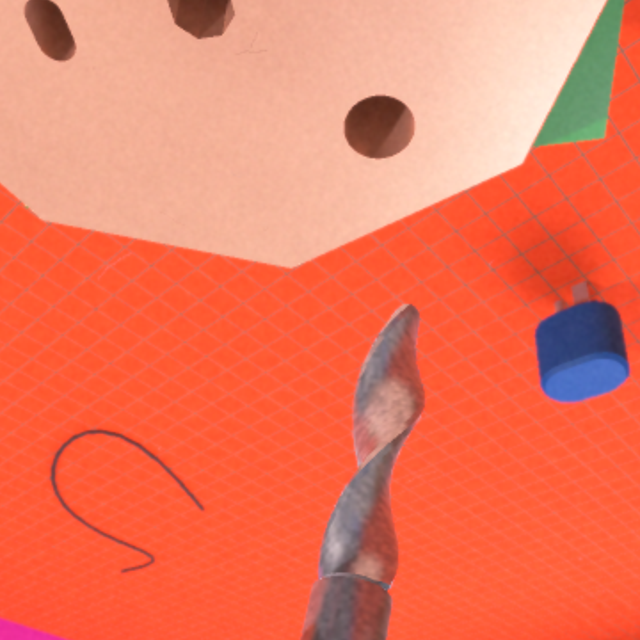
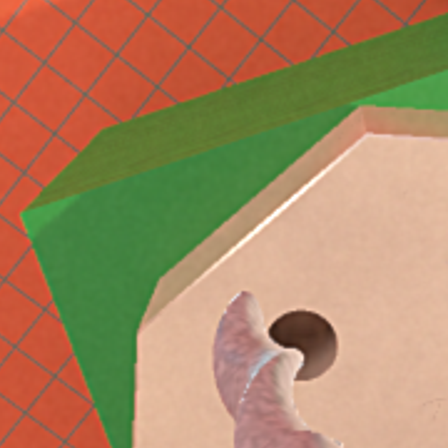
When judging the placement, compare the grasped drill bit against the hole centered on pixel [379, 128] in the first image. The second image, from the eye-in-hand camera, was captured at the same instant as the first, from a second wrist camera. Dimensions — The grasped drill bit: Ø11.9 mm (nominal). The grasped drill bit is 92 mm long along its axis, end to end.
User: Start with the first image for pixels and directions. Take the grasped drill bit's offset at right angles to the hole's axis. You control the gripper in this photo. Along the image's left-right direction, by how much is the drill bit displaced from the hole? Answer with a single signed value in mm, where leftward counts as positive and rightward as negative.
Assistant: -3.9 mm
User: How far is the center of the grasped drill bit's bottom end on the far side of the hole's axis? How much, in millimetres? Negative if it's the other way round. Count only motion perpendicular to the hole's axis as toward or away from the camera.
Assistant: 15.2
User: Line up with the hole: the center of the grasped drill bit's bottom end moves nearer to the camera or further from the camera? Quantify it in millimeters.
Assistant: 15.2 mm nearer
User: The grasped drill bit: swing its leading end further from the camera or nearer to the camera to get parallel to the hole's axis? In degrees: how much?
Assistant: 2° nearer
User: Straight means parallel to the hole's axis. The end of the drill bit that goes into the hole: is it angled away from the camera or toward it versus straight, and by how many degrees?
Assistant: Away from the camera, 2°
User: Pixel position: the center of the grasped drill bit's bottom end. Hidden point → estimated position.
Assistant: (403, 327)
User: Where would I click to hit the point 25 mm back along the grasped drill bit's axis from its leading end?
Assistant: (381, 443)
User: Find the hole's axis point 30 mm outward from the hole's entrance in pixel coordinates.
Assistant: (379, 250)
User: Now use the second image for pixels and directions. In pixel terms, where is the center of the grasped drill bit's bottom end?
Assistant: (246, 330)
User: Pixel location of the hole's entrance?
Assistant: (301, 345)
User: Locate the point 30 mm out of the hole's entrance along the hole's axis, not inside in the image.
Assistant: (298, 413)
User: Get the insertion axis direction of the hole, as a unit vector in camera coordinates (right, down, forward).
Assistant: [-0.02, -0.17, 0.99]
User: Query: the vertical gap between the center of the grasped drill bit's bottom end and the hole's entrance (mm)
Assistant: 32.8
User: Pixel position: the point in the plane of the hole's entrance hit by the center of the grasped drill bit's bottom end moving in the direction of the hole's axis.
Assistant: (257, 267)
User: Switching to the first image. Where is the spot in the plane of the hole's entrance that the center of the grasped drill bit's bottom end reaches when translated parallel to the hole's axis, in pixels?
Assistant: (400, 197)
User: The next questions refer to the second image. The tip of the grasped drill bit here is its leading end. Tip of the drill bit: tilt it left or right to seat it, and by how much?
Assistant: Right by 9°
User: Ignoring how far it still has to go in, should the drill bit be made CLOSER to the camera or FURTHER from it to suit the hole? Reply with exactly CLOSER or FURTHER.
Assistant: FURTHER
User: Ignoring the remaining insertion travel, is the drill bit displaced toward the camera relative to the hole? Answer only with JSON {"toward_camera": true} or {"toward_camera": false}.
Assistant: {"toward_camera": true}
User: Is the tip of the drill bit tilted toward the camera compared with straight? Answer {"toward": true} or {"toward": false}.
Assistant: {"toward": false}
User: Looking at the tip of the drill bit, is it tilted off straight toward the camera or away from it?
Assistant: Away
